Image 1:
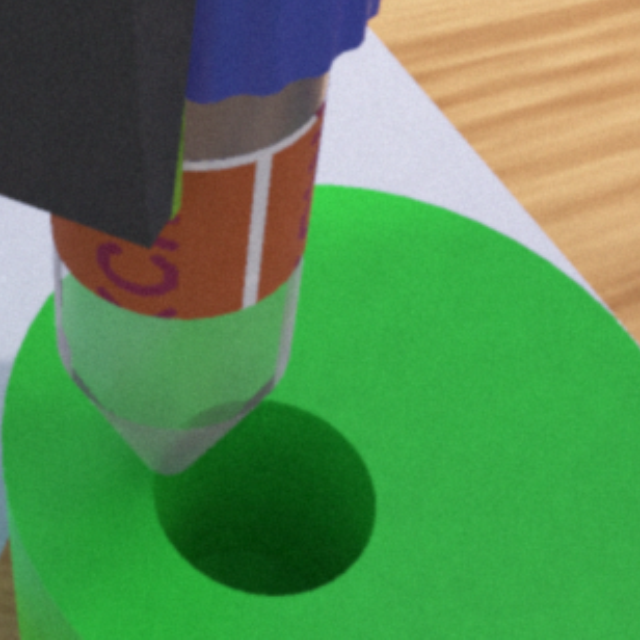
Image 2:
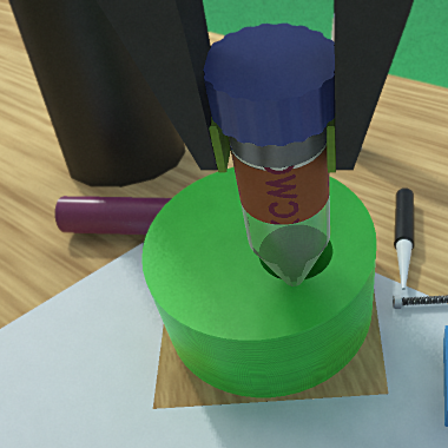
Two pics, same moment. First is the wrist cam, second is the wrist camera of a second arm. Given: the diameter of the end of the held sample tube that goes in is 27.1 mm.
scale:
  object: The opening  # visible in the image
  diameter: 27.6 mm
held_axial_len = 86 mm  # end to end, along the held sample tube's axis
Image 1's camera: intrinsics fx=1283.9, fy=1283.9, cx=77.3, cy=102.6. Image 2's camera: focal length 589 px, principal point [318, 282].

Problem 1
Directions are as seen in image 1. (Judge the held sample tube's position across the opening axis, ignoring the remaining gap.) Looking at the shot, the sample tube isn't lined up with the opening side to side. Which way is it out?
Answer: Left
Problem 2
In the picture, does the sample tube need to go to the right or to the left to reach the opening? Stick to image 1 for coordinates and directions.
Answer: It needs to go to the right.
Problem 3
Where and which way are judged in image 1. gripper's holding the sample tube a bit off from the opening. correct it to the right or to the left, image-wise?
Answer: to the right
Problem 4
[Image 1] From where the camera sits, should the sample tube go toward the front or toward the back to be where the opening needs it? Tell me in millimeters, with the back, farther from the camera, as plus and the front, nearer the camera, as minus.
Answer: -3.9 mm
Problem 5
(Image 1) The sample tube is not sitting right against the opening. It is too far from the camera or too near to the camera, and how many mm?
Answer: Too far from the camera, by 3.9 mm.
